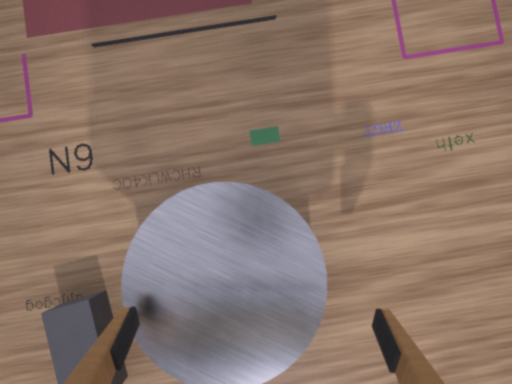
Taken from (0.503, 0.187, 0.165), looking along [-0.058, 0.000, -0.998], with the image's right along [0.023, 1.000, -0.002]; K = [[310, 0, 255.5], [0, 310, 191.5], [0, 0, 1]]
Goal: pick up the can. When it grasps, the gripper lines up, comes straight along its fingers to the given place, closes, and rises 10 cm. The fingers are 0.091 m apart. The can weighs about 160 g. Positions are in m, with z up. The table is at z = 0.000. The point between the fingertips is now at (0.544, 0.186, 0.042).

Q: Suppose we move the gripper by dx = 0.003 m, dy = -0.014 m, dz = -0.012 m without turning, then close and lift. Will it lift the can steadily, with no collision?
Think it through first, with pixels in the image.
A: Open fingertips: (117, 311) and (330, 313)
Their height above the table: 0.030 m
Way in: clear.
The fingers overlap it by 0.009 m from their tips.
Width at the pads: 0.081 m
Once gripped, the pads press on it about 10° from head-on.
Weight: about 160 g
Center of mass: (228, 275)
The pads can hold that.
Answer: Yes
